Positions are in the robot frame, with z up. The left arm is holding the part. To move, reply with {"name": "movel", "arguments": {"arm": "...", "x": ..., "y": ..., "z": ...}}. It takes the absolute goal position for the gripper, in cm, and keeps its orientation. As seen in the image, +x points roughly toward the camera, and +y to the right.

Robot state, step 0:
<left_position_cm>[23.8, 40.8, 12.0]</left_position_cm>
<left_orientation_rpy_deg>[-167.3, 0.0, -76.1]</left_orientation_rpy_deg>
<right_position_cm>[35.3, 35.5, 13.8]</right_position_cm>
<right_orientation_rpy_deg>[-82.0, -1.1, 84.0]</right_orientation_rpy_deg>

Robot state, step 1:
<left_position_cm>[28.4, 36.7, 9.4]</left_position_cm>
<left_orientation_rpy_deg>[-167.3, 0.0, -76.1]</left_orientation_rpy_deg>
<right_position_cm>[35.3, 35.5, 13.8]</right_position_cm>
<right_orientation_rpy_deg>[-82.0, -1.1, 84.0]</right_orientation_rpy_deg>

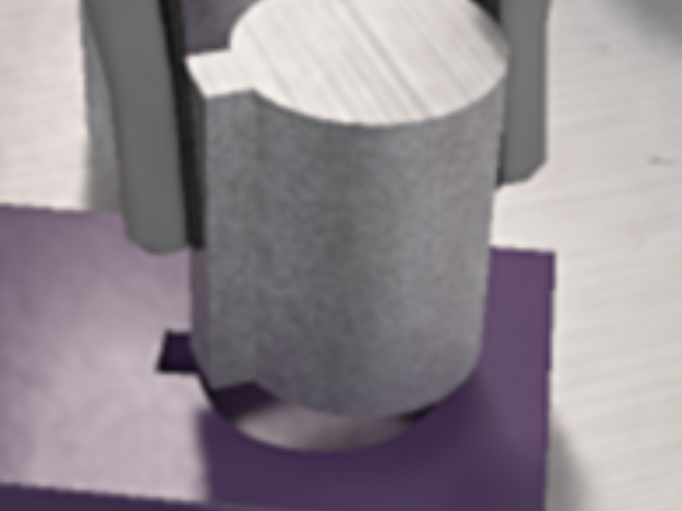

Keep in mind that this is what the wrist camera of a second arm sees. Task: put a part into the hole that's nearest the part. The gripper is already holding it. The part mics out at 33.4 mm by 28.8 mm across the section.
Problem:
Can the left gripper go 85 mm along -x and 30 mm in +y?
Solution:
{"name": "movel", "arguments": {"arm": "left", "x": 19.9, "y": 39.7, "z": 9.4}}
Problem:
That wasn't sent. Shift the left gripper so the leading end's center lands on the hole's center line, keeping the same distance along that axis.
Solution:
{"name": "movel", "arguments": {"arm": "left", "x": 28.4, "y": 36.3, "z": 9.4}}
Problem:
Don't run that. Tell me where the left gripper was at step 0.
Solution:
[23.8, 40.8, 12.0]
